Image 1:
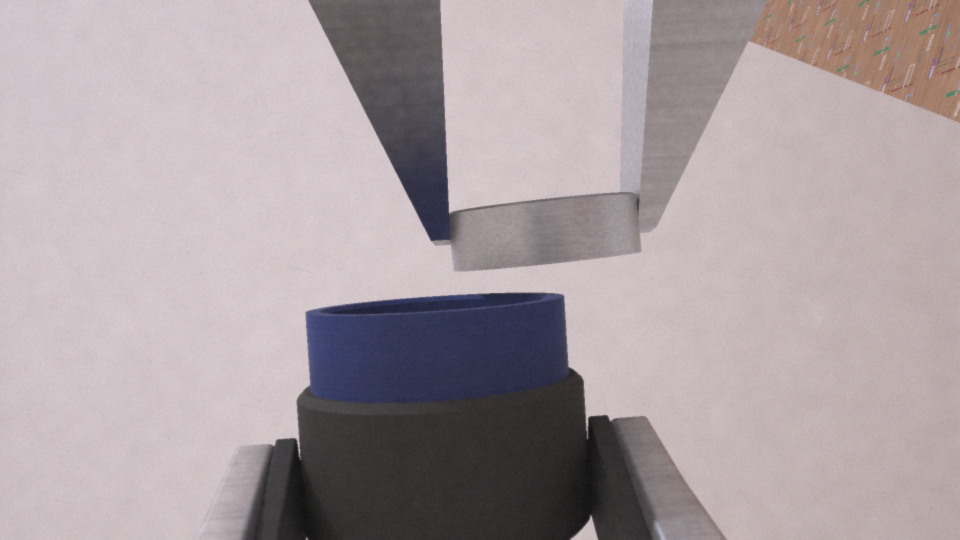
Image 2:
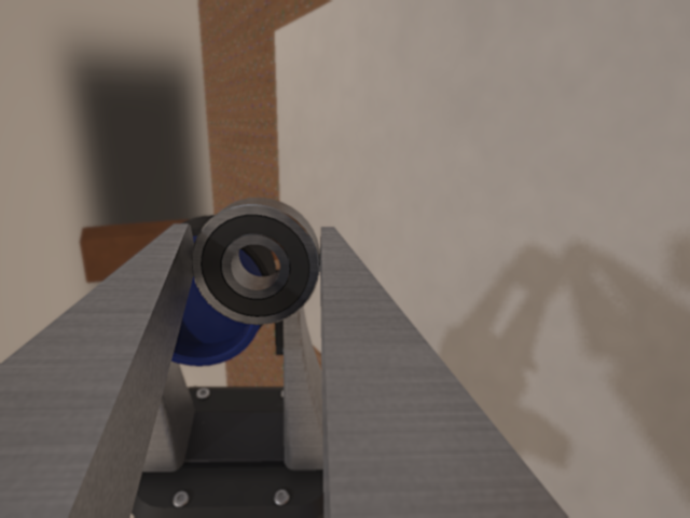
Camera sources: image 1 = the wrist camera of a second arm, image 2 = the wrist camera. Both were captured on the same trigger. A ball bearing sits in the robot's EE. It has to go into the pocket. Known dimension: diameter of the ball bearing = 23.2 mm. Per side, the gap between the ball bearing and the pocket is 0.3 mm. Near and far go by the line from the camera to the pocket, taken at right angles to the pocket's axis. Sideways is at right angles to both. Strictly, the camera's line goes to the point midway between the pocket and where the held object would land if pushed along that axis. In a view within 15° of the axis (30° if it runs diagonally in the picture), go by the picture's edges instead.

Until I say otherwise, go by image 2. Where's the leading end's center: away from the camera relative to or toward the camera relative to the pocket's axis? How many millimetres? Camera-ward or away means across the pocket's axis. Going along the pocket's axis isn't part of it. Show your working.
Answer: Image 2: leading end at (261, 255), pocket at (195, 309)
Image 1: leading end at (546, 261), pocket at (435, 302)
Let g be the gap along the axis, d the offset away from image 2's camera, and s the offset to the right in image 2
s ≈ 7.1 mm
In image 2 it looks -14.9 mm out along the axis: 0.46 g + 0.89 d - 0.07 s = -14.9
In image 1 it looks 4.2 mm out along the axis: 1.0 g - 0.06 d - 0.03 s = 4.2
Solving: g = 3.3 mm, d = -17.9 mm
Final answer: 17.9 mm toward
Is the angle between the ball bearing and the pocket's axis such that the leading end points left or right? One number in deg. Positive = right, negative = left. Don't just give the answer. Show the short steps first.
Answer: Leading end at (261, 255)
10 mm back along its center line: (253, 272)
If it were straight, that would be at (255, 272)
The difference has a component of 2.3 px left
At about 5.76 px/mm, that's 2.3 / 5.76 = 0.4 mm
Its back end leans asin(0.4 / 10) = 2° that way, so its leading end points right
Final answer: 2
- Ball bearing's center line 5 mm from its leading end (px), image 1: (542, 220)
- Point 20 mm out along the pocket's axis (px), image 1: (423, 116)
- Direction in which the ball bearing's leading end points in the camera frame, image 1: [0.11, 0.99, 0.03]
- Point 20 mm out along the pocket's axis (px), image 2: (167, 357)
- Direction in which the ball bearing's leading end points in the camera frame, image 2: [-0.04, -0.32, 0.95]
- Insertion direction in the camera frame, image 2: [-0.08, -0.32, 0.95]
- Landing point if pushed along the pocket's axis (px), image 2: (263, 250)
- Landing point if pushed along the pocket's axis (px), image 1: (548, 288)
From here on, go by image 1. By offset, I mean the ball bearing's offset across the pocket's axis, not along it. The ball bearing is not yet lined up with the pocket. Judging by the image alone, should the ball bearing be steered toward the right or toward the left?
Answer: Toward the left
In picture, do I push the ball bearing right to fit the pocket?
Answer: No
